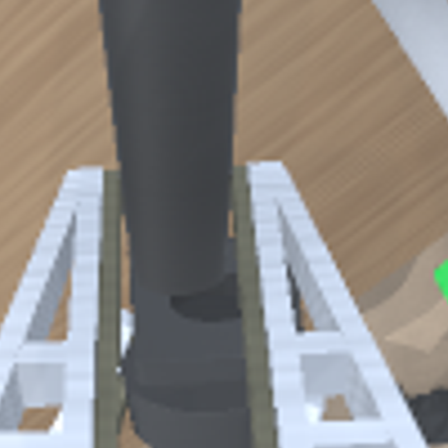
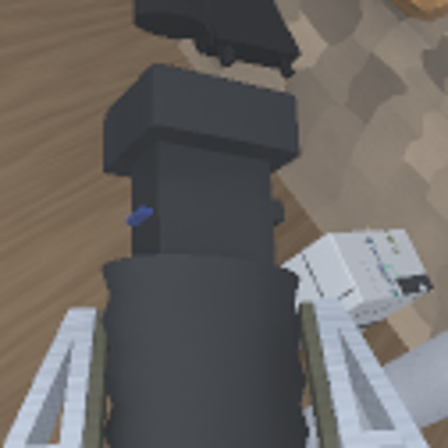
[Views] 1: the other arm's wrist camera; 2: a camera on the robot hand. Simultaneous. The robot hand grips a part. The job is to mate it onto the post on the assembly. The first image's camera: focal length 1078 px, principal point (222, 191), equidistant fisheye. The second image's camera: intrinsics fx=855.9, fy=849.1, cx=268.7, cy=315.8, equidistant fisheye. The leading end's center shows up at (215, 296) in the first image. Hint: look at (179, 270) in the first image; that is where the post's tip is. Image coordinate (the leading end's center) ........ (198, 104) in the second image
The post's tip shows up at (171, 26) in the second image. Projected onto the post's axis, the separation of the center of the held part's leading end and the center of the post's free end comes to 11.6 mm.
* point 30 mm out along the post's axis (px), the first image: (182, 354)
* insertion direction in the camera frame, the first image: [0.02, -0.49, -0.87]
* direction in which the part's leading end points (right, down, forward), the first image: [0.02, -0.49, -0.87]
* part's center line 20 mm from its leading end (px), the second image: (202, 233)
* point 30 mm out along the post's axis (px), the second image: (174, 216)
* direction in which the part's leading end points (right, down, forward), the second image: [-0.05, -0.98, 0.21]
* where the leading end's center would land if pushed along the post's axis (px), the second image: (196, 36)
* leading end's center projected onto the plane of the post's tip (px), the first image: (216, 260)
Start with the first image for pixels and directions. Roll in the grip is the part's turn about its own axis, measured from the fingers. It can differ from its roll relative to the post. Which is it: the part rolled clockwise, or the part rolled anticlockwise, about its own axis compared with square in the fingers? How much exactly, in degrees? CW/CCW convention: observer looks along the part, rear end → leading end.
clockwise, 29 degrees
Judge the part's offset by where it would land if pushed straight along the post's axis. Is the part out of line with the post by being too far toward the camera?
No
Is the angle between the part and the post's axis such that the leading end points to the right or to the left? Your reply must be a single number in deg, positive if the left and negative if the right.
0
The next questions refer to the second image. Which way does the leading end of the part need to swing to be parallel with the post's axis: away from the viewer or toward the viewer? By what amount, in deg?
0 degrees
